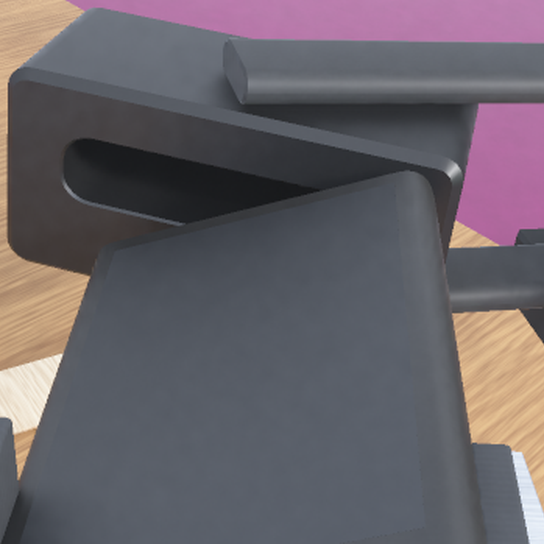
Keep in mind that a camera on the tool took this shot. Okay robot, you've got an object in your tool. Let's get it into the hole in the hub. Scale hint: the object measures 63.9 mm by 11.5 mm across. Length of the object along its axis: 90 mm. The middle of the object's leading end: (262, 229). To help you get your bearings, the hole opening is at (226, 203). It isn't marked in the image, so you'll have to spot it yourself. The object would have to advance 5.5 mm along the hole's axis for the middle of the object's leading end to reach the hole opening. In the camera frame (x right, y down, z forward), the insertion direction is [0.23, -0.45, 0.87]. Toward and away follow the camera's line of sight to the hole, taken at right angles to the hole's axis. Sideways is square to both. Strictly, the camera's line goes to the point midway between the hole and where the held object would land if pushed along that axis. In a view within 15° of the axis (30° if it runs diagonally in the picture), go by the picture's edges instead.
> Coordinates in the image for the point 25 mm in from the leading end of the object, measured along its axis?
(253, 308)
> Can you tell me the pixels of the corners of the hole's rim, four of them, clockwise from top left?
(63, 134), (403, 210), (390, 273), (61, 196)
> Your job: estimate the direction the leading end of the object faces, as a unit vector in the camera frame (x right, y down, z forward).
[0.04, -0.47, 0.88]
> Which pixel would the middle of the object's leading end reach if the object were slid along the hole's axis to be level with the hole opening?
(270, 215)
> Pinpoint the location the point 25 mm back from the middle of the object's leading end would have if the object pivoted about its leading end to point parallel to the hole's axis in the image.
(225, 304)
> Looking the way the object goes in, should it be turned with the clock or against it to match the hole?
With it
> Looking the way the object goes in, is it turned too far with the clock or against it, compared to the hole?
Against it
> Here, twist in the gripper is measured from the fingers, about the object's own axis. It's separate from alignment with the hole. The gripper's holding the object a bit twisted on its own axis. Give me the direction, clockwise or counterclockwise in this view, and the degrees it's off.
Counterclockwise, 19.0°
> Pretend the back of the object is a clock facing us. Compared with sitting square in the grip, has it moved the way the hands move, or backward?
It has moved backward, 19.0°.
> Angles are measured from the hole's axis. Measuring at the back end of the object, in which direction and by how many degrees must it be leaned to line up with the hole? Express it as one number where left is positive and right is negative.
+10.1°
